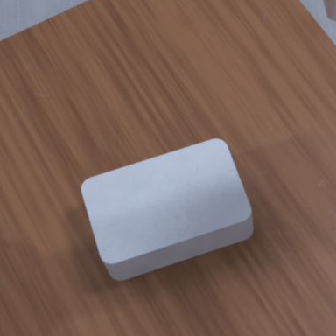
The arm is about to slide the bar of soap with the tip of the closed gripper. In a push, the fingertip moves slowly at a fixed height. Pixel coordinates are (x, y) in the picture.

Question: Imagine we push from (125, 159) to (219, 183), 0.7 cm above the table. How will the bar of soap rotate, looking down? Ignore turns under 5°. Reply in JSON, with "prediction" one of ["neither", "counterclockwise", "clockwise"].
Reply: {"prediction": "clockwise"}
